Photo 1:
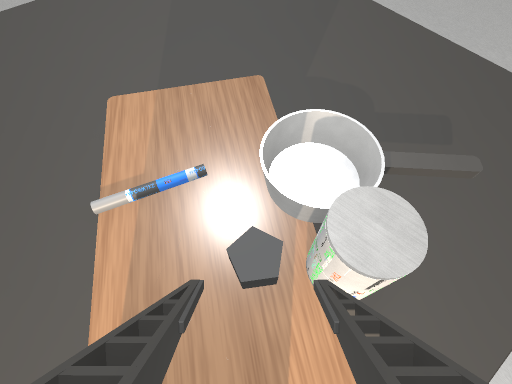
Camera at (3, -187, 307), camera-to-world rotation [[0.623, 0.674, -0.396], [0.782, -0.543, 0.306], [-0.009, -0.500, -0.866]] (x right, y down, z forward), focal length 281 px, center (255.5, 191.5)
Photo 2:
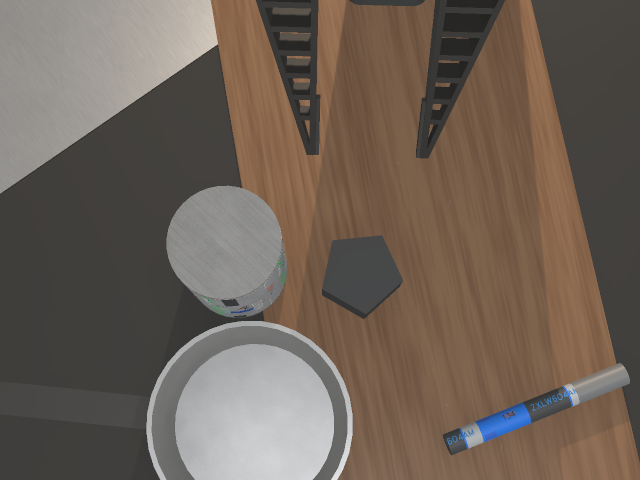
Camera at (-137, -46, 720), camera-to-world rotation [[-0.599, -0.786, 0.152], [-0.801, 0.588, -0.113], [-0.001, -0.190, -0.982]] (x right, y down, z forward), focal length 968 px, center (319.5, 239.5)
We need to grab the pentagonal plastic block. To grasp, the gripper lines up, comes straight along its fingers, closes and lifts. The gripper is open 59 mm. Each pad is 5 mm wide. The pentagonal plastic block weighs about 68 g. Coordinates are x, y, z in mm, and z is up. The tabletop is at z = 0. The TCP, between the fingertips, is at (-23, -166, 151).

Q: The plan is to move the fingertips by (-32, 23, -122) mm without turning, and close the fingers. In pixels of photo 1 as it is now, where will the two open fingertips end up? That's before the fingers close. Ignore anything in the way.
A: (226, 268) and (286, 268)

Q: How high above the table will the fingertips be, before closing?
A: 29 mm

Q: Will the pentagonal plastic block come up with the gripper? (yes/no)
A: yes
